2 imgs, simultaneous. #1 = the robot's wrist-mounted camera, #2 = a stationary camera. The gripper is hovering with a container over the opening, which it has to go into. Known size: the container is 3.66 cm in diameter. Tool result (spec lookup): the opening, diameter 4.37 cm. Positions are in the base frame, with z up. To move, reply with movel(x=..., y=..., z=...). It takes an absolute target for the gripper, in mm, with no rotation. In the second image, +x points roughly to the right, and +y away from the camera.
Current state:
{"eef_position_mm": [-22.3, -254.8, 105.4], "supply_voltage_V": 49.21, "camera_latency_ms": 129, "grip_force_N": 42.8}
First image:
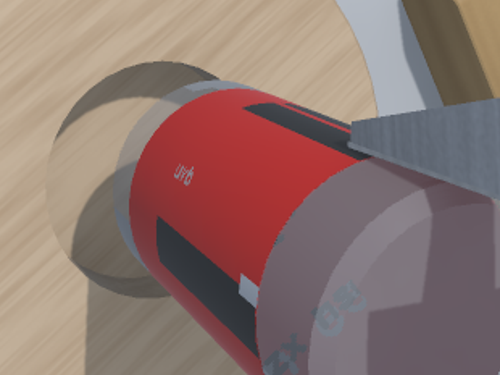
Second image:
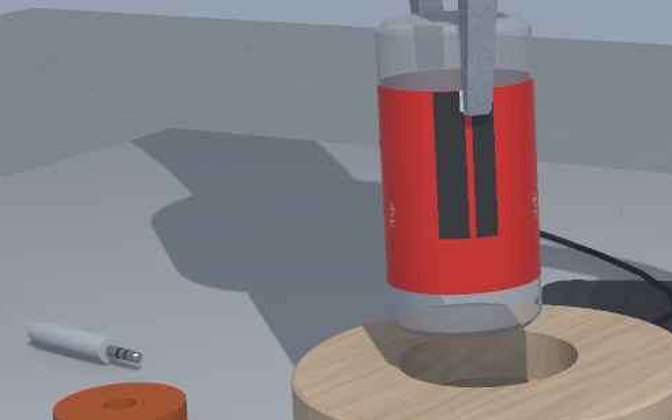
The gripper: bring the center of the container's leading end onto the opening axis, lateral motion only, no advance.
movel(x=-17.9, y=-251.5, z=105.4)
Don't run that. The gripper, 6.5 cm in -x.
movel(x=-87.3, y=-254.8, z=105.4)
